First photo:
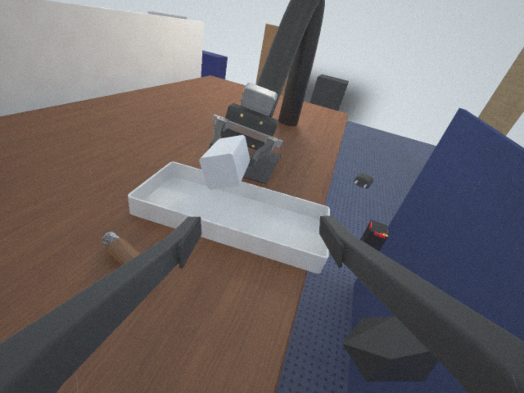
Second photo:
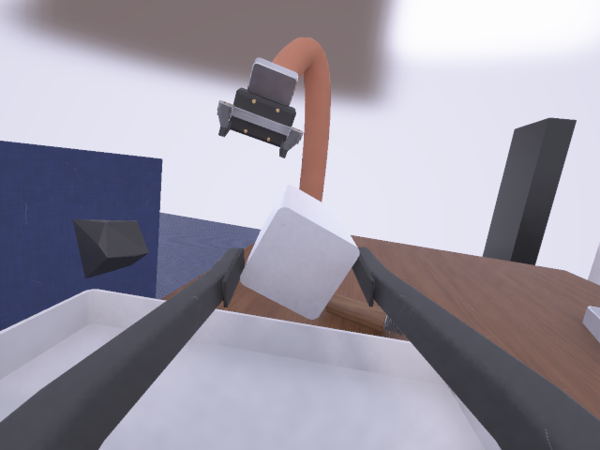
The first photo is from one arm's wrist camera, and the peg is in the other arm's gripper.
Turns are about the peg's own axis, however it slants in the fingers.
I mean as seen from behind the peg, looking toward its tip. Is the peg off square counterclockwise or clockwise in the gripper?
clockwise
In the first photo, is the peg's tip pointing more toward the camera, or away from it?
toward
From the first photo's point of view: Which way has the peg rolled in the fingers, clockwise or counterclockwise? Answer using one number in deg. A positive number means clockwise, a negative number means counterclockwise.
-30
